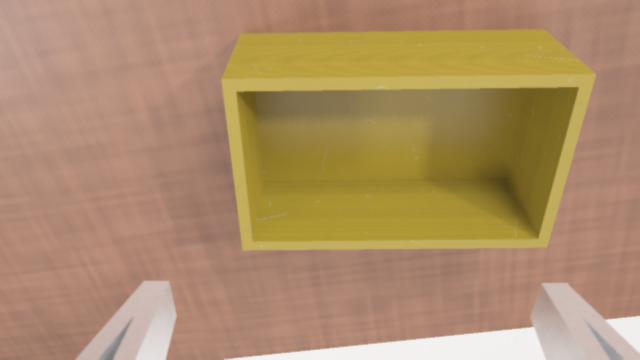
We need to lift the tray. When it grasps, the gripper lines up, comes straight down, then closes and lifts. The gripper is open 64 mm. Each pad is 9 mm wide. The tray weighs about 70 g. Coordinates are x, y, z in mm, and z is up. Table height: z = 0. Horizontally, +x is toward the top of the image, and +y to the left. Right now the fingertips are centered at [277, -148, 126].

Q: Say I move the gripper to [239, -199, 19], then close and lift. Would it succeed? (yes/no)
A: yes

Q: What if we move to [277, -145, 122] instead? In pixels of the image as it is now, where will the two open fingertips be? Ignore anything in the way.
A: [159, 282] and [509, 284]

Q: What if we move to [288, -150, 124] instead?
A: [173, 248] and [554, 250]

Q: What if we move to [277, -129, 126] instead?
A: [61, 298] and [423, 300]

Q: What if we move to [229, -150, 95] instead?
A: [232, 343] and [464, 344]

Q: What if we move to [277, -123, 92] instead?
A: [99, 191] and [377, 192]
